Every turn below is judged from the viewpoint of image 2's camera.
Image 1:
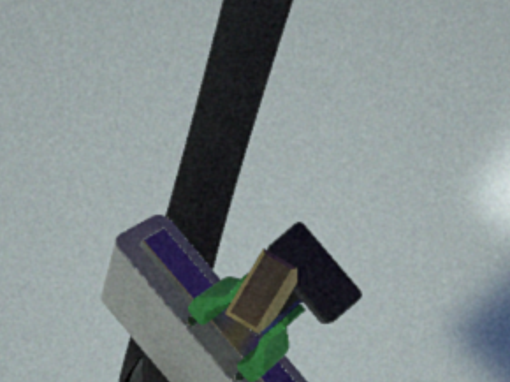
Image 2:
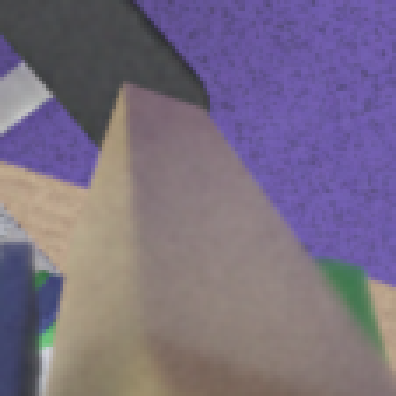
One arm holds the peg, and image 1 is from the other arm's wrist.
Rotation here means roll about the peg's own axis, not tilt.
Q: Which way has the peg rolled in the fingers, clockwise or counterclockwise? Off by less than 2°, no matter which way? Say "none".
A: clockwise

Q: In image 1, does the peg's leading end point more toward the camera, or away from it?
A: toward
